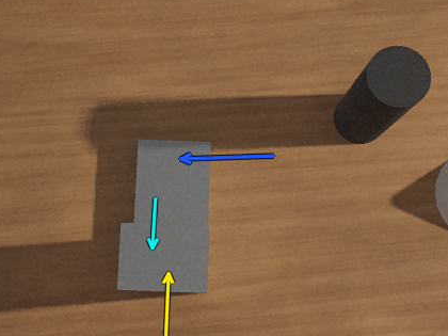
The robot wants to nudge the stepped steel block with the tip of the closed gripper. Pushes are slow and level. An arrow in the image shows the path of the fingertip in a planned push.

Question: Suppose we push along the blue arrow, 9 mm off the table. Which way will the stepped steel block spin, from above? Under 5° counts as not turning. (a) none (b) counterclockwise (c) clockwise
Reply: b
